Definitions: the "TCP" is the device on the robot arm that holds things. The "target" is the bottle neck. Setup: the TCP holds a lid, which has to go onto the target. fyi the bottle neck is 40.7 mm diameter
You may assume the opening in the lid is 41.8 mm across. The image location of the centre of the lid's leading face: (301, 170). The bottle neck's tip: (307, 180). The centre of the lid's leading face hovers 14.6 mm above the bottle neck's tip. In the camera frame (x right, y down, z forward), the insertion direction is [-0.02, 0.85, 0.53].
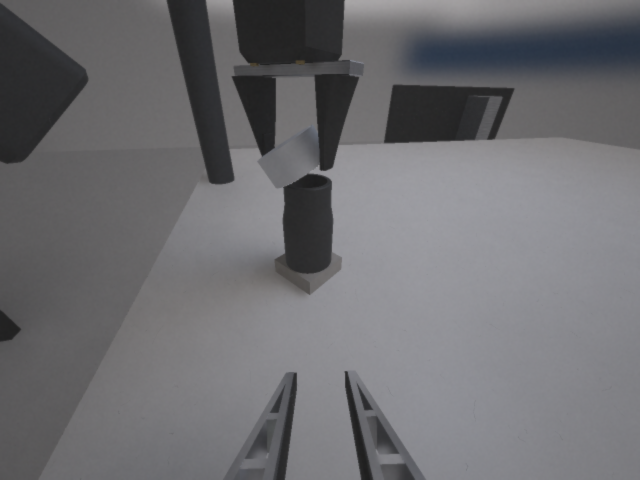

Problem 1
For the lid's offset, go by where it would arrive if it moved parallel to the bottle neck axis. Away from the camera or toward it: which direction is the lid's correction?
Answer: Away from the camera.
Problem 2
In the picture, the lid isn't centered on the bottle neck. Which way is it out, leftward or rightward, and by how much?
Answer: Leftward, 4.4 mm
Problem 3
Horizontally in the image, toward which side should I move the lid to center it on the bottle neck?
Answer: The right.
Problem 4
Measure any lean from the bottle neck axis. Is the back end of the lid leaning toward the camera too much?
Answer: No
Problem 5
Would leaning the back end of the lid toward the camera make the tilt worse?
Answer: No
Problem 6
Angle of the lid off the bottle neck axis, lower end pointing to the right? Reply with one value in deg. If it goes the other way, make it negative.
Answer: +31
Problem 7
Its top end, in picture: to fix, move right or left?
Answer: right
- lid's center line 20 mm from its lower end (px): (285, 145)
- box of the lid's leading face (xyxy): [275, 153, 328, 188]
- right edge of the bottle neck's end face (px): (330, 180)
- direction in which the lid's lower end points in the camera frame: [0.50, 0.75, 0.42]
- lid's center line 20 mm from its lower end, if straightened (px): (300, 141)
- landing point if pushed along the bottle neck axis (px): (302, 189)
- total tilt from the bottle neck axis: 31 degrees
